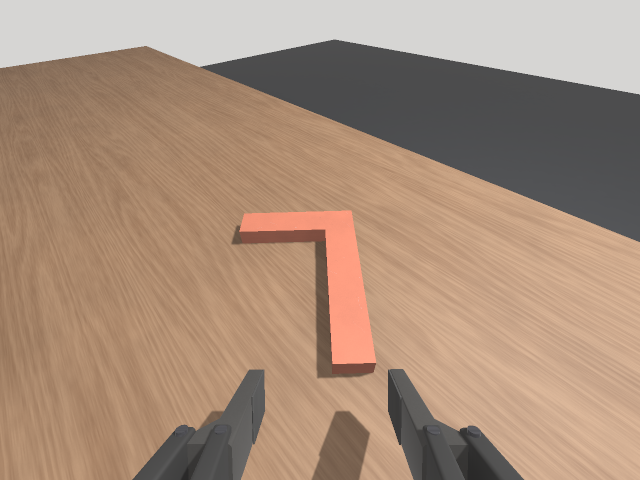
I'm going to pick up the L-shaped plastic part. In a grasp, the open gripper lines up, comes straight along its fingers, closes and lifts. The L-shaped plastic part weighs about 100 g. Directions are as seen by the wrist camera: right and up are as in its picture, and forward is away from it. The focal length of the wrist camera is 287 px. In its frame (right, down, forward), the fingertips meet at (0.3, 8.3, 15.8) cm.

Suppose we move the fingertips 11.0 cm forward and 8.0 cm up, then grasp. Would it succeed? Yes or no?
Yes

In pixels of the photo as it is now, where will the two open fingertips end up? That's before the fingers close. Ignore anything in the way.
(287, 243) and (360, 242)

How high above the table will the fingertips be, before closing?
1.6 cm

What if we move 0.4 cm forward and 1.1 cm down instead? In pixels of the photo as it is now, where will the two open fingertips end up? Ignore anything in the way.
(266, 405) and (386, 405)

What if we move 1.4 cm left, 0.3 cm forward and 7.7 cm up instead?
(240, 250) and (360, 249)

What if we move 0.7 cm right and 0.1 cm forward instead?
(277, 389) and (399, 389)

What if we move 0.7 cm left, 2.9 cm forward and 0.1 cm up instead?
(262, 365) and (366, 364)

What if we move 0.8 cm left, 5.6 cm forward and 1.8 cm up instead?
(269, 326) and (359, 325)

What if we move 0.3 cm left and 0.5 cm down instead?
(260, 399) and (383, 399)

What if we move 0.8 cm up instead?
(264, 376) and (387, 376)
